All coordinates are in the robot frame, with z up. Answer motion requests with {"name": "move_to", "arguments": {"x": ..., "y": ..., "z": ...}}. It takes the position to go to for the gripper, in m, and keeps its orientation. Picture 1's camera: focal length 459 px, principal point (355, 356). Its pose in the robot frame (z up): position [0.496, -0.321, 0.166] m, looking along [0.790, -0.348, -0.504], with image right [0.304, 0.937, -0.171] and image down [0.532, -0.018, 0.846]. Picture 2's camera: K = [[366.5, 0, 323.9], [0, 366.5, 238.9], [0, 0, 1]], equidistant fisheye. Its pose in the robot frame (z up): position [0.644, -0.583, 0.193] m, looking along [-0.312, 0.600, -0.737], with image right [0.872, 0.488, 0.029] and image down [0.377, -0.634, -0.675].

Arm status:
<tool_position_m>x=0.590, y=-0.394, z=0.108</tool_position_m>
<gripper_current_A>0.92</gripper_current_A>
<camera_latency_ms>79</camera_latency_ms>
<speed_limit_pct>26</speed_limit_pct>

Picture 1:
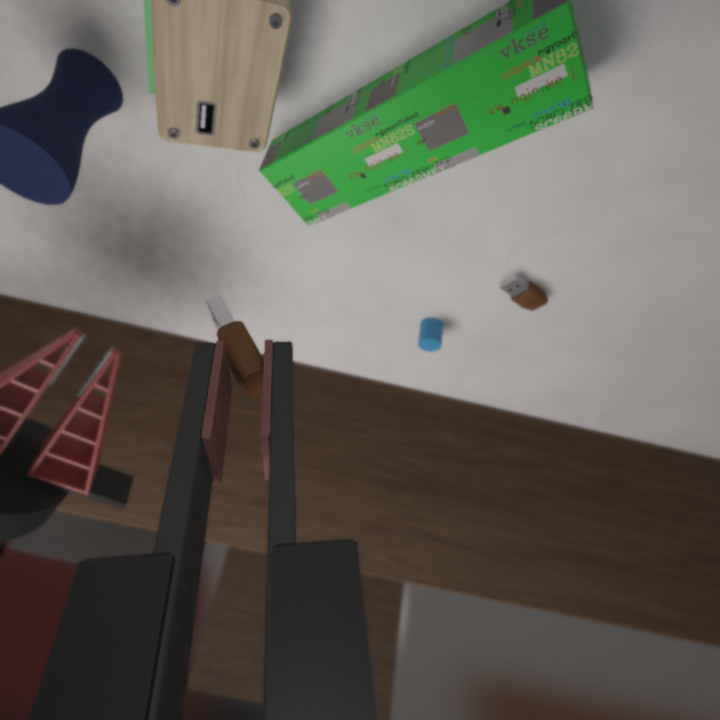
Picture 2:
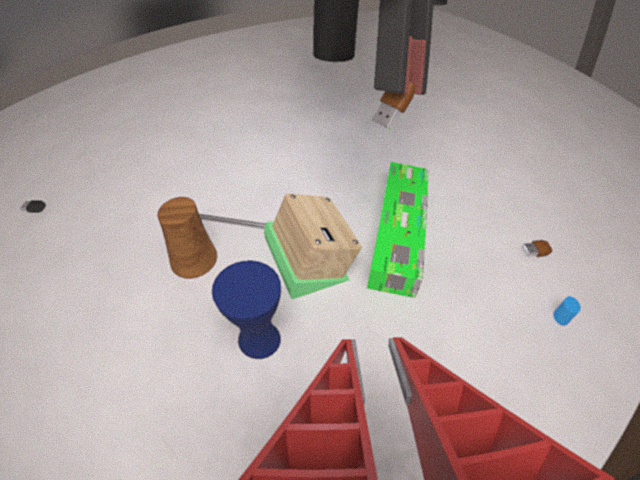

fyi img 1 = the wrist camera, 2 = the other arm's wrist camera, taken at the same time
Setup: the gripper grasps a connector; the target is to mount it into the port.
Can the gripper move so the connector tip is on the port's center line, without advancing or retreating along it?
{"name": "move_to", "arguments": {"x": 0.592, "y": -0.391, "z": 0.107}}
